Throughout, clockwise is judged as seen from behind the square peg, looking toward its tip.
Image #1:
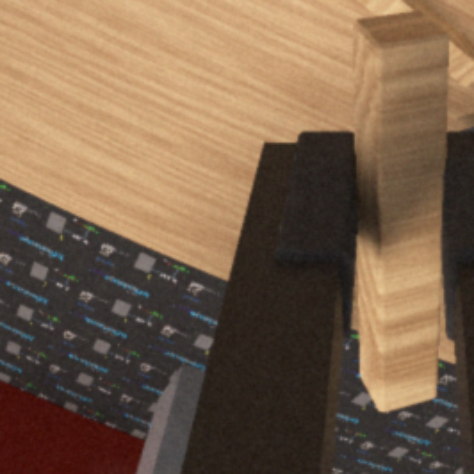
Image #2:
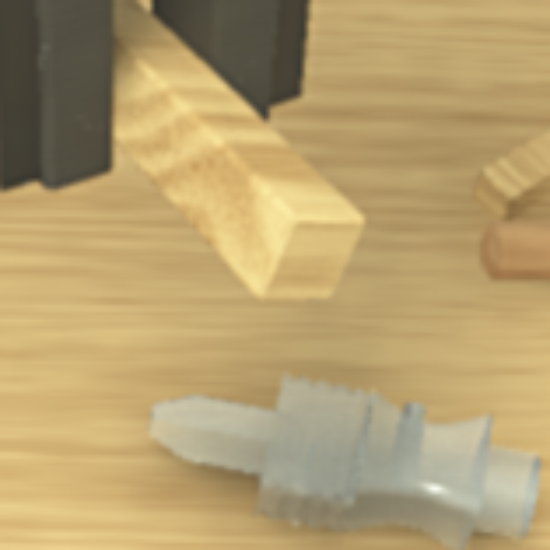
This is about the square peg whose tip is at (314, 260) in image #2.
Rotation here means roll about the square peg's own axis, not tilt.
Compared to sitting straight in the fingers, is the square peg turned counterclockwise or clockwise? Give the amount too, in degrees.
Counterclockwise, 22.0°
